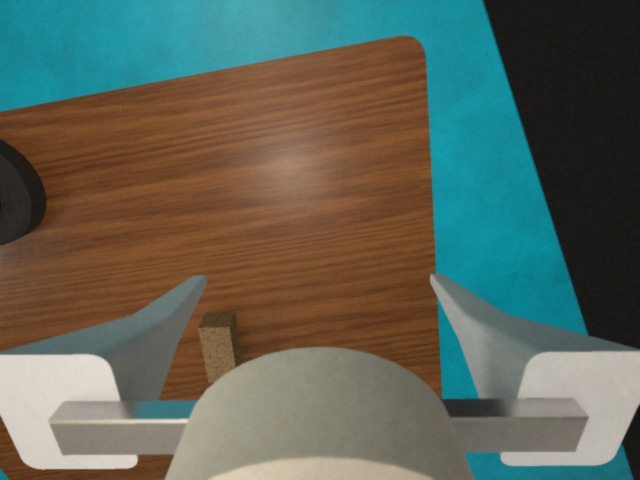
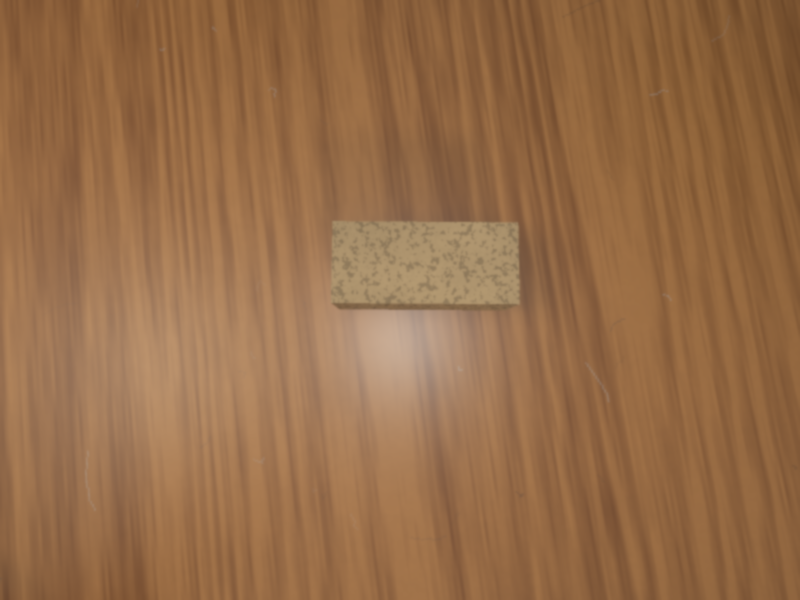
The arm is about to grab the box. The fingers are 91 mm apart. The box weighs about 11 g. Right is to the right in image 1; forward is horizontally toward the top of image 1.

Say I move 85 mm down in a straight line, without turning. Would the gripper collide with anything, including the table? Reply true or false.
false
